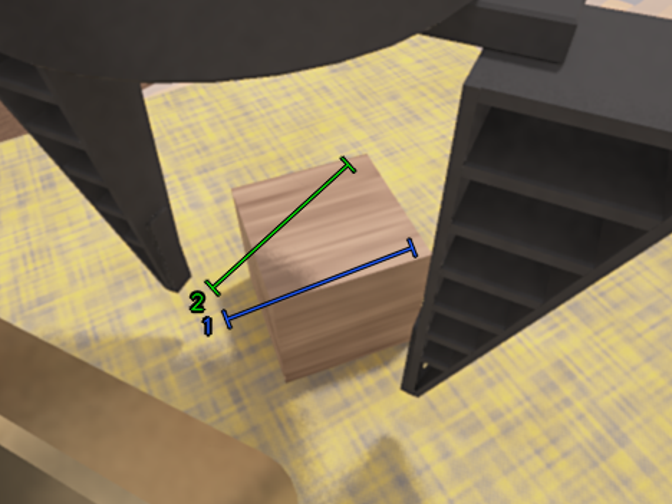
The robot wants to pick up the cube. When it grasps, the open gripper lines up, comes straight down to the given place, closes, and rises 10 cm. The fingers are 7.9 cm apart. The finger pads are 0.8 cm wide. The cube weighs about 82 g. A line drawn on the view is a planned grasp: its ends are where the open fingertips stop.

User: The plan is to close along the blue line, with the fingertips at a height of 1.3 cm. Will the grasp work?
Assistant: Yes
